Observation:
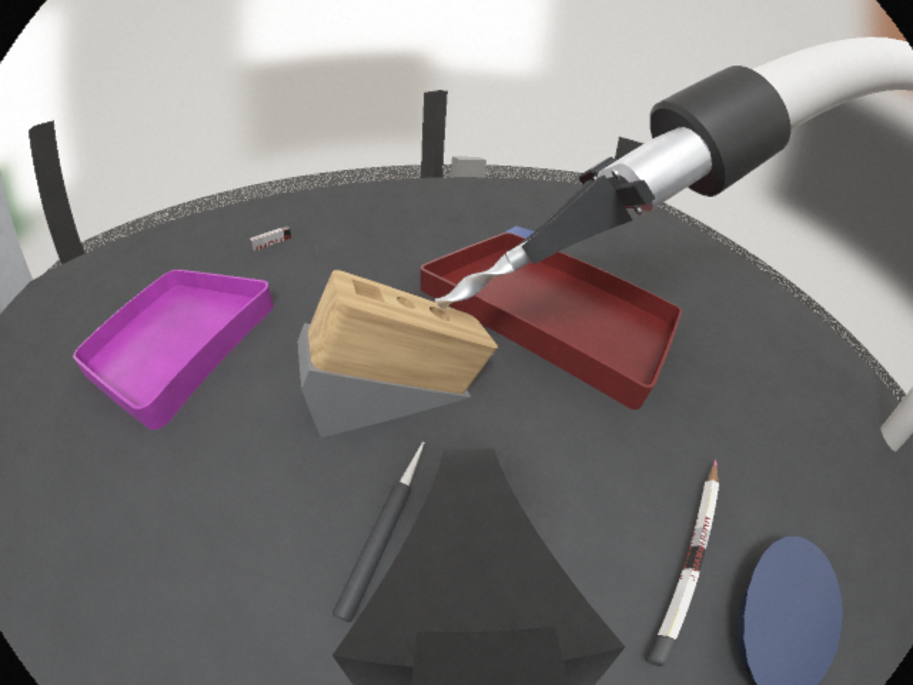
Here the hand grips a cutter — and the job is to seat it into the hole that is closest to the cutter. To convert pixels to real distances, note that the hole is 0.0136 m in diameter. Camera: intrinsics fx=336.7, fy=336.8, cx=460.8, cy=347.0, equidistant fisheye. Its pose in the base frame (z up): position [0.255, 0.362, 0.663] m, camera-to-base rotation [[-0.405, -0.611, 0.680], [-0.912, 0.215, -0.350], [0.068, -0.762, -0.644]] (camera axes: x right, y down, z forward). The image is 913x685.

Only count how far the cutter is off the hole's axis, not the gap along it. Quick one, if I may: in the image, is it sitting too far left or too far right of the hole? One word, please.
left
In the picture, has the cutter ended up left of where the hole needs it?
Yes
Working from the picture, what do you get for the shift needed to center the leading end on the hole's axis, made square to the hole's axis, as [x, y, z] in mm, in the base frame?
[-0.8, -2.3, -1.3]
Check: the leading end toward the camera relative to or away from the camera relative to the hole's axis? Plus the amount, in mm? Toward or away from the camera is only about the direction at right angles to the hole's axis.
Unclear from this view: somewhere between 7 mm toward and 3 mm away. I'd look again from closer, or from another side.
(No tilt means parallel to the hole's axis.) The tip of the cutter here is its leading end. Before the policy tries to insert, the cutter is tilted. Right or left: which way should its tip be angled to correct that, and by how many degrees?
Right, 25.6 degrees
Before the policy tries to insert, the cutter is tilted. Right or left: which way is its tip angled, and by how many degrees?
Left, 25.6 degrees
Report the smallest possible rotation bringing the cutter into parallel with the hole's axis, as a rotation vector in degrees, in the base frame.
[-21, 13, 8]
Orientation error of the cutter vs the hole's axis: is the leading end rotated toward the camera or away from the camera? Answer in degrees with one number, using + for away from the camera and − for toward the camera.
0.4
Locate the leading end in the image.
(440, 304)
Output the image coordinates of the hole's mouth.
(439, 313)
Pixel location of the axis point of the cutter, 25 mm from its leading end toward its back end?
(478, 281)
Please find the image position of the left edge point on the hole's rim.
(429, 307)
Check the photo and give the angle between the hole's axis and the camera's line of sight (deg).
70.6
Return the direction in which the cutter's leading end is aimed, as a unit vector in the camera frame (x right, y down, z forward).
[-0.83, 0.46, 0.30]
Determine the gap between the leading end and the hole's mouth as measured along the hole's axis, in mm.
5
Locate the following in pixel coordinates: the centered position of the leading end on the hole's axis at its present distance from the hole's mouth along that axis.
(444, 306)
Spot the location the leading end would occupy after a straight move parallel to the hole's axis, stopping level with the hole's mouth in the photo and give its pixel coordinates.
(435, 311)
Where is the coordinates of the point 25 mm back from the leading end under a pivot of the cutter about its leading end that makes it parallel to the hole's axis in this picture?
(463, 267)
